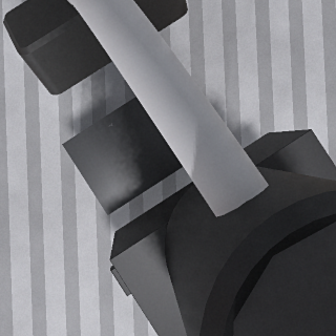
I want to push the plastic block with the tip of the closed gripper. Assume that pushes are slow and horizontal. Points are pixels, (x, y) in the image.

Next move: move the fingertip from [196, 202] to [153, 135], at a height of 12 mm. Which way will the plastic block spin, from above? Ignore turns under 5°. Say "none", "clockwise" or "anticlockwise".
anticlockwise
